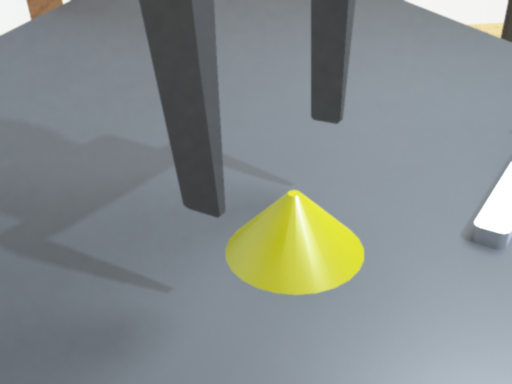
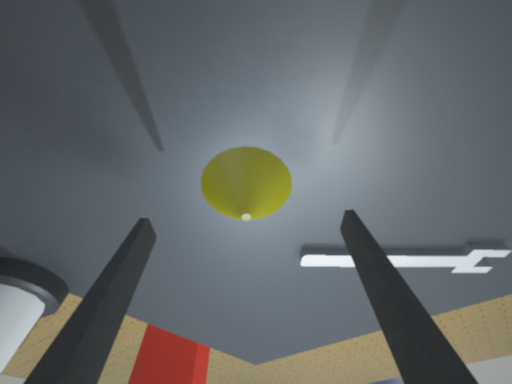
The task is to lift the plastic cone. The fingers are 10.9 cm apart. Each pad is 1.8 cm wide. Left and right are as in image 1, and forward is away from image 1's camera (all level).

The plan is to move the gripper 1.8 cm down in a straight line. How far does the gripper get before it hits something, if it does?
All the way
